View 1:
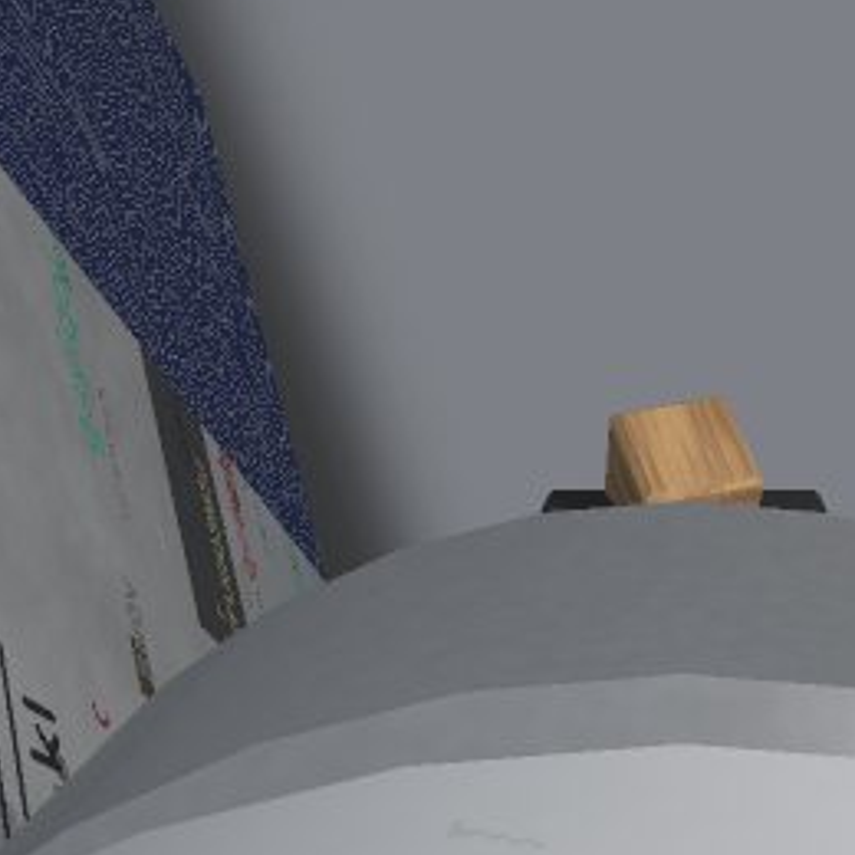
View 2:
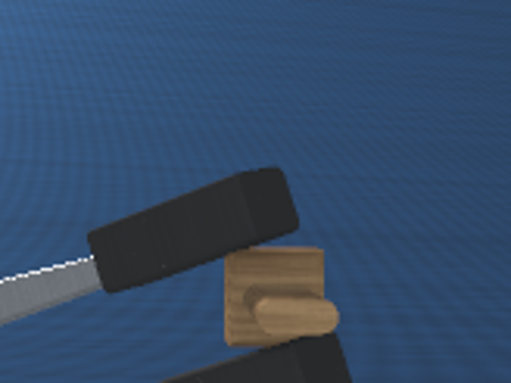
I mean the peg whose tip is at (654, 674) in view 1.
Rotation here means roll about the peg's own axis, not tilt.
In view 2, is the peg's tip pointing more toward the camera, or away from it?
Toward

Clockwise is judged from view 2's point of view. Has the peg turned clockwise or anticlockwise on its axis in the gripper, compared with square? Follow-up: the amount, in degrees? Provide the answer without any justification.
Clockwise, 18°

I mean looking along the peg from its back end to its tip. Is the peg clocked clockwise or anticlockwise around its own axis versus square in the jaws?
Anticlockwise

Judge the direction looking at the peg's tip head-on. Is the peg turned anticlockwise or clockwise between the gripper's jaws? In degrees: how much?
Clockwise, 18°
